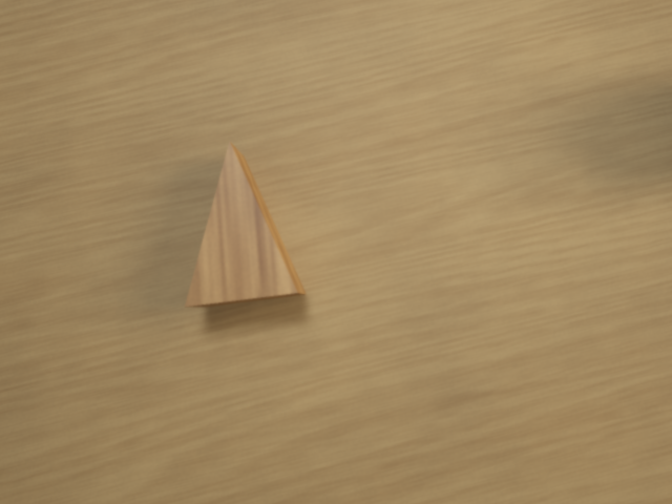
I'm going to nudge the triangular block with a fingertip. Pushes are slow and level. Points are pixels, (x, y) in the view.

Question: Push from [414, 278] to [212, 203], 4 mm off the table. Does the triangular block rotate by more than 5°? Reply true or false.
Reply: true
